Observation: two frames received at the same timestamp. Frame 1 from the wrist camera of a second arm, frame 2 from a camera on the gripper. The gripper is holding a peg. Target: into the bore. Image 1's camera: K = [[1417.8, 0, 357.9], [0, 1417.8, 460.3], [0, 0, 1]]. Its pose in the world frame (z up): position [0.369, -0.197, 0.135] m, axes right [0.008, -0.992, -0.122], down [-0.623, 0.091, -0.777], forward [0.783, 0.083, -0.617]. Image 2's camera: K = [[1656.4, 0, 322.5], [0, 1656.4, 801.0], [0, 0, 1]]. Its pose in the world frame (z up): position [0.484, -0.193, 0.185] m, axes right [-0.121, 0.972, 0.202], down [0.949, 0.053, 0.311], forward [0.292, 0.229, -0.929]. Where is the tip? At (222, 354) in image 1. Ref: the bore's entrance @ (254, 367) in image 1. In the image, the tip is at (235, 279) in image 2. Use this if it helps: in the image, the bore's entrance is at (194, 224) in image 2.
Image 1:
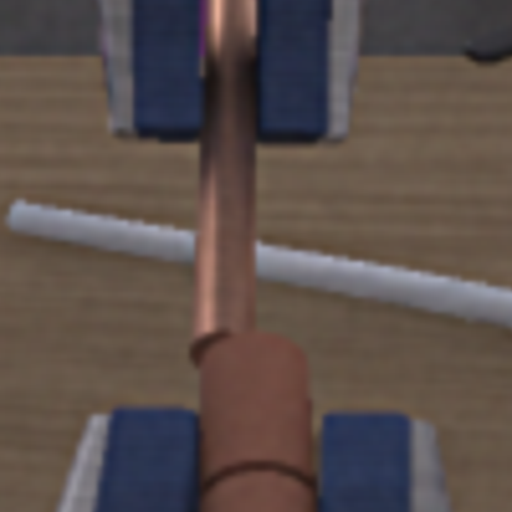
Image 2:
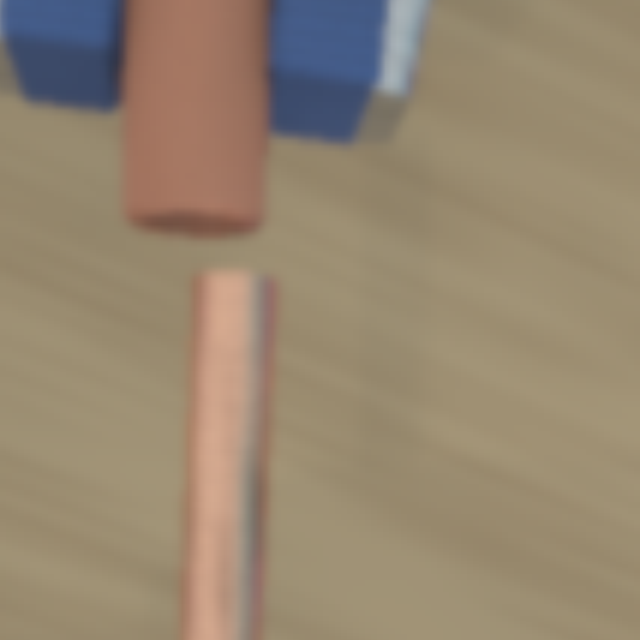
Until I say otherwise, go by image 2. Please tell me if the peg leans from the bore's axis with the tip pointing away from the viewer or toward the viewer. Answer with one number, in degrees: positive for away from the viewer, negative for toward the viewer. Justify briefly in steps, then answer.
If it were straight, the peg would be seen about 80° from end-on
It's seen about 81° from end-on
Its back end leans 81 - 80 = 1° away from the viewer, so its tip points toward the viewer
=> -1

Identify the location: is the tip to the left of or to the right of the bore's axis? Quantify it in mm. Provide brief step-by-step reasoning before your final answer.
Tip at (235, 279), bore at (194, 224)
Gap along the axis ≈ 3.4 mm
Pushed straight in, it lands at (236, 230)
Its miss has a component of 41.9 px to the right
Scale that way ≈ 13.82 px/mm
Offset = 41.9 / 13.82 = 3.0 mm
=> Right, 3.0 mm
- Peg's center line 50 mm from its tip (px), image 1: (230, 72)
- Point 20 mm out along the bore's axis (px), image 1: (250, 233)
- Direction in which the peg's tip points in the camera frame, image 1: [0.05, 0.73, -0.68]
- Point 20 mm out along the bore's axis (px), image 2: (190, 506)
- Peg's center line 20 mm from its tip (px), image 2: (223, 554)
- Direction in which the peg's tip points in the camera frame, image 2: [0.05, -0.99, -0.15]
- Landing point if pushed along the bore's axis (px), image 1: (223, 379)

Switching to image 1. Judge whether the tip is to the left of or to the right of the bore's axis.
Left

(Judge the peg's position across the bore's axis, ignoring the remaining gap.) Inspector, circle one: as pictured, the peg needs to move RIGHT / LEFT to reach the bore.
Right
